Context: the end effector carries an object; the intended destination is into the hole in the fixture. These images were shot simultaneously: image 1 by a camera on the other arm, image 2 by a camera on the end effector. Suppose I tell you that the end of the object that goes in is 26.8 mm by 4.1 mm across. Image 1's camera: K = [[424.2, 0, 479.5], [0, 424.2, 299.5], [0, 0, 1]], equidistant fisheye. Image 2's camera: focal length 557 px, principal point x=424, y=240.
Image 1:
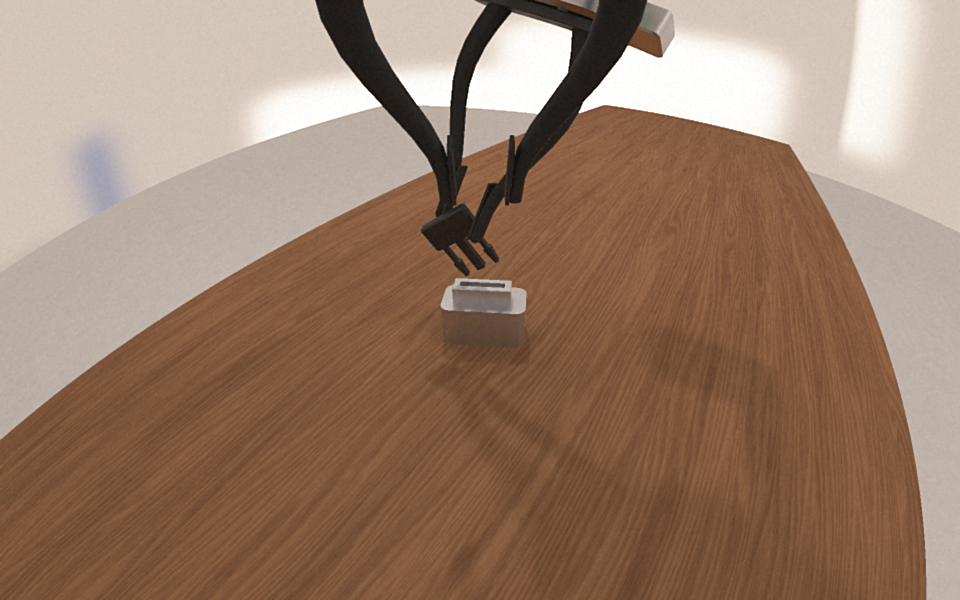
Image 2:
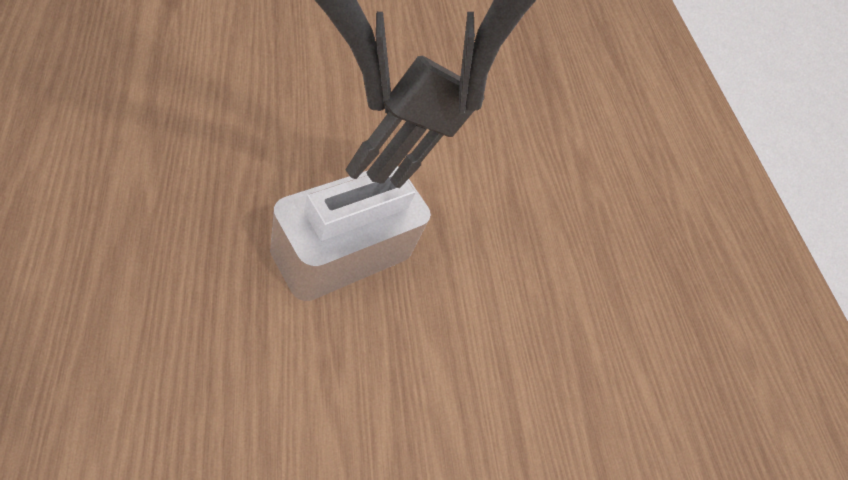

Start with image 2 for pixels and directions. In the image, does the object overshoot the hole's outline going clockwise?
Yes.

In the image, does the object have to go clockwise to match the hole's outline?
No.

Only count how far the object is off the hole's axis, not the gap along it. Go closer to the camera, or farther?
Farther.

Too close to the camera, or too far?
Too close.

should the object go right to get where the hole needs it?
no

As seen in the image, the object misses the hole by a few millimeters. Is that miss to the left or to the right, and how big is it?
To the right, 2 mm

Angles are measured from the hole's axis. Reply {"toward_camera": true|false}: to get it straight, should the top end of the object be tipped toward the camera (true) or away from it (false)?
{"toward_camera": true}

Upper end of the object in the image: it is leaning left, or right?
right

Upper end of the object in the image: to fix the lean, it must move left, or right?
left
